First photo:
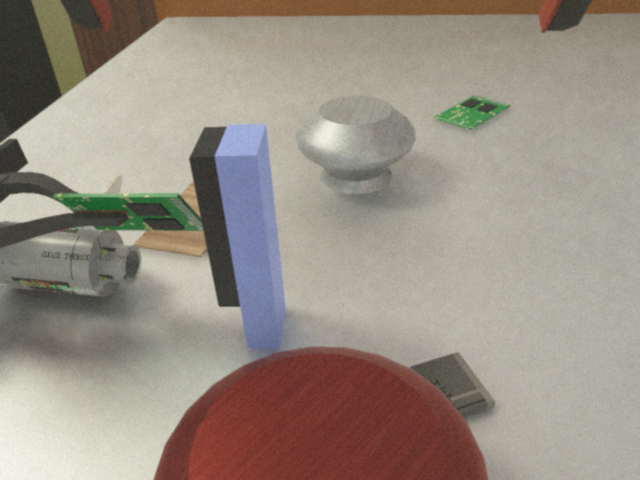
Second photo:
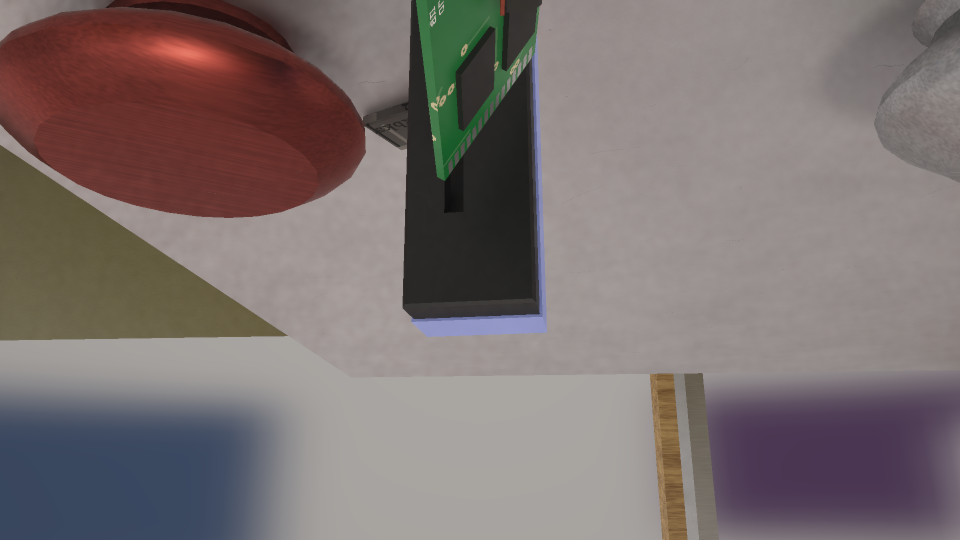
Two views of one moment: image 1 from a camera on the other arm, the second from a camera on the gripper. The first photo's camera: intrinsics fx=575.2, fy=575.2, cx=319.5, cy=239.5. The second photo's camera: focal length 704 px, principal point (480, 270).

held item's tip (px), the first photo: (195, 213)
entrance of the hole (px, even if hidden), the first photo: (209, 225)
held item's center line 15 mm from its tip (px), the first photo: (161, 213)
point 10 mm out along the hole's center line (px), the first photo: (184, 226)
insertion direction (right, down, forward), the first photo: [1.00, -0.01, -0.07]
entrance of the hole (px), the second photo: (454, 131)
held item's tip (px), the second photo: (487, 113)
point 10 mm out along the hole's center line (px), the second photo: (444, 104)
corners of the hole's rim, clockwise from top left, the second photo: (445, 56), (463, 54), (463, 211), (444, 212)
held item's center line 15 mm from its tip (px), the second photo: (488, 60)
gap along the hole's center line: 7.4 mm
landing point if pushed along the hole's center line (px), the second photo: (493, 132)
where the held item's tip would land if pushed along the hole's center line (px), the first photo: (213, 213)

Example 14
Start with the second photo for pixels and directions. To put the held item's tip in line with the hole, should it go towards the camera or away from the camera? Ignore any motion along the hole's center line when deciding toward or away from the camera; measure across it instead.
away

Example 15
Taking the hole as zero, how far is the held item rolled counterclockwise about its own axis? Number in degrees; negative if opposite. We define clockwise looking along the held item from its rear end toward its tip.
-31

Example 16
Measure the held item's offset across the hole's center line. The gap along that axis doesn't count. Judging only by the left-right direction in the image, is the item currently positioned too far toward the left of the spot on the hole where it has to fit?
No

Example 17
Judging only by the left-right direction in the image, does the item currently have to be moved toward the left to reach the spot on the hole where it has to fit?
Yes

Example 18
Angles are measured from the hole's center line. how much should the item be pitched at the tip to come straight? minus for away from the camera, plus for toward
-2°

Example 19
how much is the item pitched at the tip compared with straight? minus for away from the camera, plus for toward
+2°

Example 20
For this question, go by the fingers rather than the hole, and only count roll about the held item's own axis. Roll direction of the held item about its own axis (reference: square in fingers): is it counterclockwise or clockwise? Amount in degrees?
31° clockwise

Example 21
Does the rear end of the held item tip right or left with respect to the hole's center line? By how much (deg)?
9° right

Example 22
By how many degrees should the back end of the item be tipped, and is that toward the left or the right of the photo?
9°, toward the left.

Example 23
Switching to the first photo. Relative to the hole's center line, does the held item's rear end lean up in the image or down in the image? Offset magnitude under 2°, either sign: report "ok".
ok

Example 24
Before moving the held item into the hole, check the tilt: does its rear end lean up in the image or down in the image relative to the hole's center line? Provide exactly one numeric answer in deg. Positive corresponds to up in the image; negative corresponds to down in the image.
1
